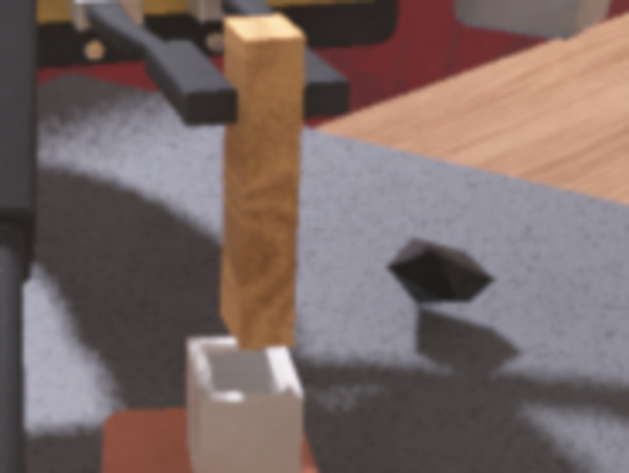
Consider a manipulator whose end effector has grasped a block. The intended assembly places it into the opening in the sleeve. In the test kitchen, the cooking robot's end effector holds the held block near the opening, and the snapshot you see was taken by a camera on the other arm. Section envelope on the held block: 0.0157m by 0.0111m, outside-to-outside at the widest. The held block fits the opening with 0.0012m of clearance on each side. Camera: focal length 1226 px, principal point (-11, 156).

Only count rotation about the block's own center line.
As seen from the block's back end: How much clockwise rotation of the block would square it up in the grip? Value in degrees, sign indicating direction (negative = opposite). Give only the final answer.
-1
